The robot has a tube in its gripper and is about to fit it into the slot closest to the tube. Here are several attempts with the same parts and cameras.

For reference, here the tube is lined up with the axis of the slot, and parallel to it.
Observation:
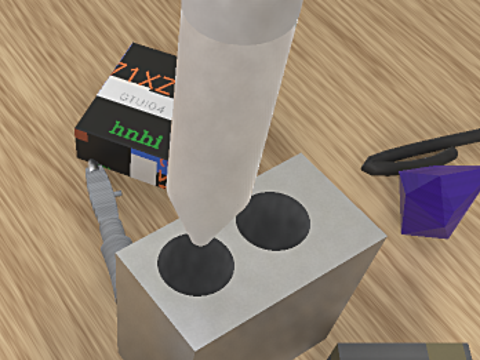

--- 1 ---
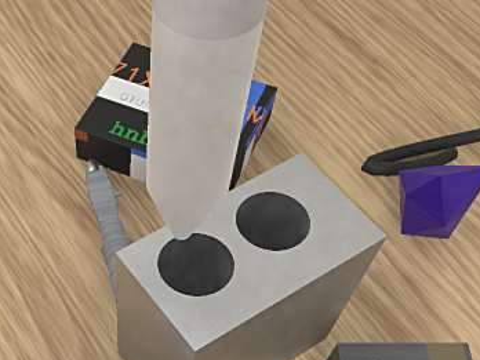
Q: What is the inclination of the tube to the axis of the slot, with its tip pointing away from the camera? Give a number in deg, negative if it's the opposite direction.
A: 0
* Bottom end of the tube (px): x=181, y=232

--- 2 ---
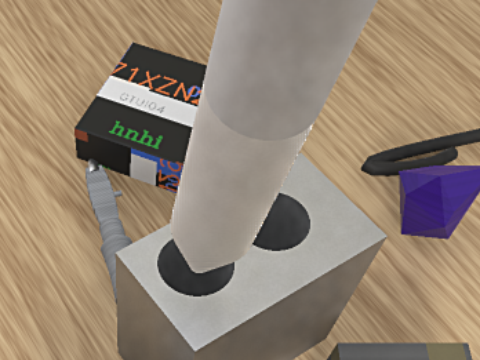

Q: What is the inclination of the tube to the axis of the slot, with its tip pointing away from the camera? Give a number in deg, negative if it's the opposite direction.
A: 8
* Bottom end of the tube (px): x=198, y=264

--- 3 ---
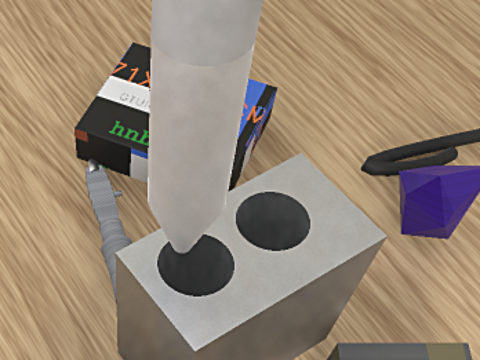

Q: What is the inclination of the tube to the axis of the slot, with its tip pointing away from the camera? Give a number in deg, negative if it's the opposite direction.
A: -2
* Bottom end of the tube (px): x=181, y=246

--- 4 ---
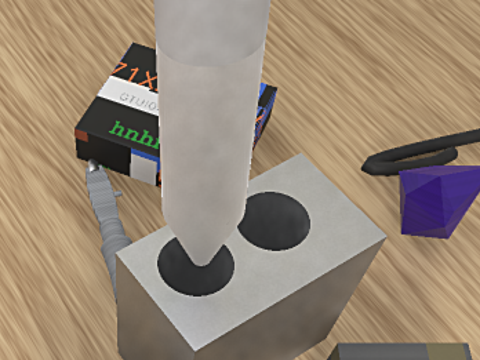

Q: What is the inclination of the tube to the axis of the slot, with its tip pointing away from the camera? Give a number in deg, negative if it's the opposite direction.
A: -3
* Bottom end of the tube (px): x=201, y=258

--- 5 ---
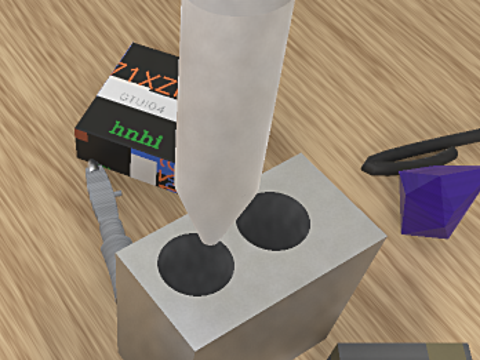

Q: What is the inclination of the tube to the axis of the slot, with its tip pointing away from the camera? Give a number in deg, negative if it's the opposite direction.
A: -5
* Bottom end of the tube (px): x=210, y=238

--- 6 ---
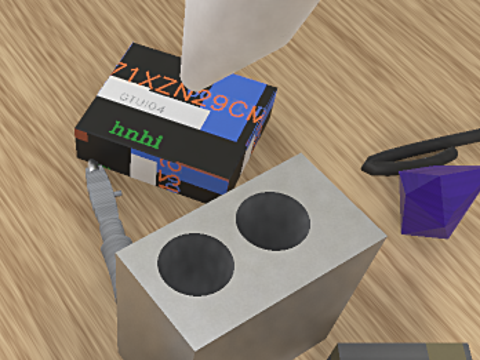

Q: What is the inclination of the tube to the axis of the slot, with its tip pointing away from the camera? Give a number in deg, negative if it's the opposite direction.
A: 5
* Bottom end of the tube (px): x=192, y=79

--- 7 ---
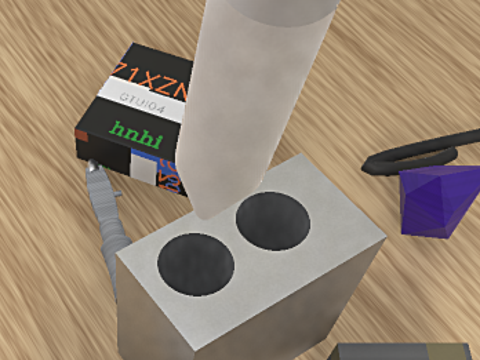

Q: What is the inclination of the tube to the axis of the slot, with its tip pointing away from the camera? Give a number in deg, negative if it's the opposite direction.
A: 7
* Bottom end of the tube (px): x=204, y=211
